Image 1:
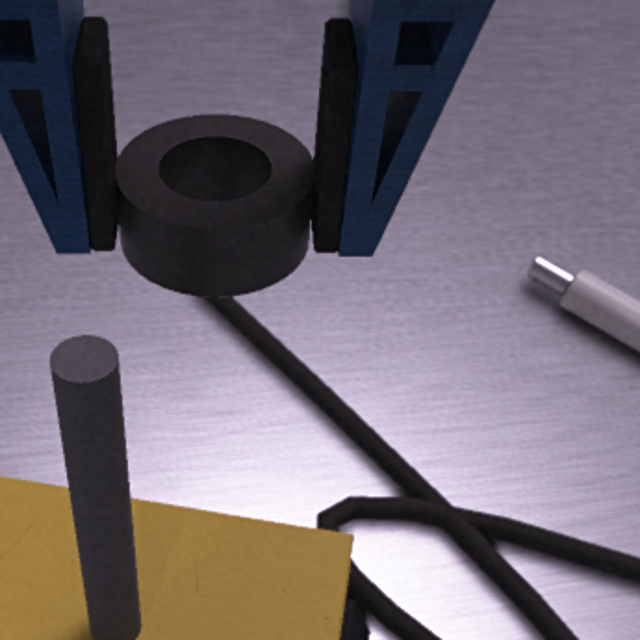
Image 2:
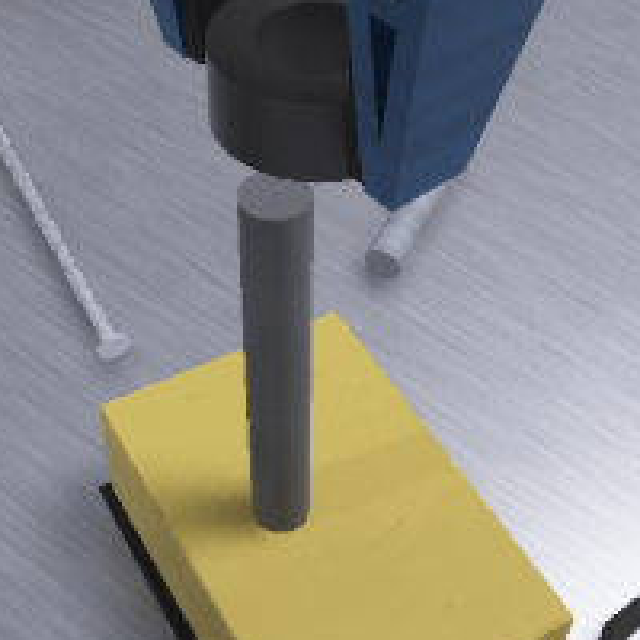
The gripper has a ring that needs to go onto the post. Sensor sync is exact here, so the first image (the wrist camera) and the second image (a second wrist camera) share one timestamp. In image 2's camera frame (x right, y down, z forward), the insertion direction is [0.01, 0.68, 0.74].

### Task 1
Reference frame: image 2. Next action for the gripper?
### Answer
Move the ring 3.7 mm left and 15.1 mm to the far side. Then slide it straight on.
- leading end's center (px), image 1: (214, 238)
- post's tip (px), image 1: (84, 358)
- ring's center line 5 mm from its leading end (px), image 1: (215, 190)
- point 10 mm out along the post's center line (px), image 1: (75, 285)
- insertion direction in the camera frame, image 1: [0.01, 0.68, 0.74]
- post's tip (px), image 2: (274, 194)
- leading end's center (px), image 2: (318, 114)
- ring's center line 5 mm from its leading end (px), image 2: (319, 60)
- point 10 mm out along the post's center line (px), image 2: (273, 111)
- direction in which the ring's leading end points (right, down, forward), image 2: [0.01, 0.68, 0.74]
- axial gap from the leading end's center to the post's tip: 21.0 mm
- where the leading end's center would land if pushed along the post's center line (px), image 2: (315, 307)
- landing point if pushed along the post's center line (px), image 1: (213, 405)
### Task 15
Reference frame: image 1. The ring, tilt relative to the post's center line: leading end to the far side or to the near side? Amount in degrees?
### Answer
0 deg
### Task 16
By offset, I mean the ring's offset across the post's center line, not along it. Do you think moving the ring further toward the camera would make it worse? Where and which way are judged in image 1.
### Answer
Yes
